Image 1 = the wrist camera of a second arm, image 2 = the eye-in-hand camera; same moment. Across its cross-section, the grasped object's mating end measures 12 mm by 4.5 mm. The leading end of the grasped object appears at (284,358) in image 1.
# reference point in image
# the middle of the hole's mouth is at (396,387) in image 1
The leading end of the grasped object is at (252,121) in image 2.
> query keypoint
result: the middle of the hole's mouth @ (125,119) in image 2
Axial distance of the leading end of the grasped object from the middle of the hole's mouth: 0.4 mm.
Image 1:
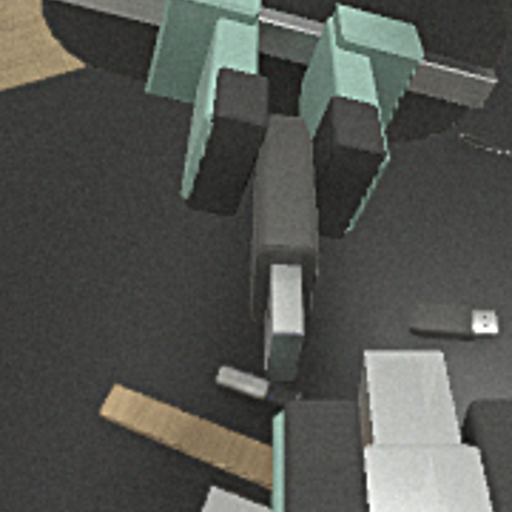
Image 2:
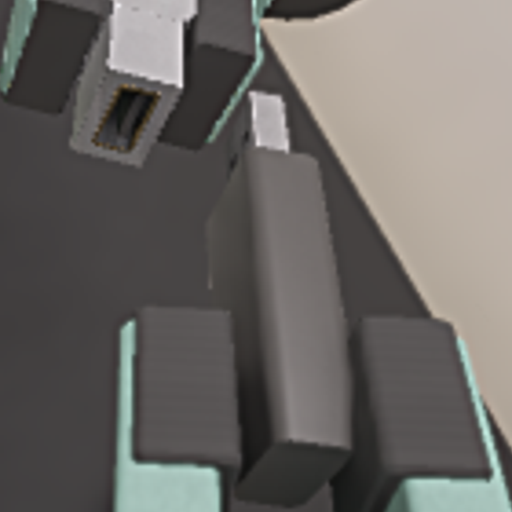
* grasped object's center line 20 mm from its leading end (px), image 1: (282,249)
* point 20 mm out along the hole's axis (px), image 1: (381,278)
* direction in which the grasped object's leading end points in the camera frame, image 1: [0.01, 0.61, -0.79]
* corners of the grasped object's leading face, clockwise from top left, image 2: (250,89), (282,96), (253,150), (223,145)
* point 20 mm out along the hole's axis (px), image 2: (117,243)
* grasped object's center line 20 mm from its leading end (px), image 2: (265,247)
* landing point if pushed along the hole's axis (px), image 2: (252,119)
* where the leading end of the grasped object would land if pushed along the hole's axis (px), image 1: (284,361)

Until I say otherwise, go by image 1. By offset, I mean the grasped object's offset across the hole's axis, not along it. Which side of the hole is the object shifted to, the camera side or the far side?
The camera side, 8 mm.

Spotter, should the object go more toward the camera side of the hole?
No

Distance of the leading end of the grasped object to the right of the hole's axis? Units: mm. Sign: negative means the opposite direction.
-16

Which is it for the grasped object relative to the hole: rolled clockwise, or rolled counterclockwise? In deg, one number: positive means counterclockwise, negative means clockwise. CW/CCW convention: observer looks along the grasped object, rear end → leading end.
5

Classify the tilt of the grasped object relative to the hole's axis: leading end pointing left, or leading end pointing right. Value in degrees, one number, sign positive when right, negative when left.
1

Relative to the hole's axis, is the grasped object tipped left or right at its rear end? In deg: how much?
1° left

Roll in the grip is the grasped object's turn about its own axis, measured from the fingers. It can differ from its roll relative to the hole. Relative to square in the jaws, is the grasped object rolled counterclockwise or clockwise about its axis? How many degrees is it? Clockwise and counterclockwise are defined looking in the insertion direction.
13° clockwise
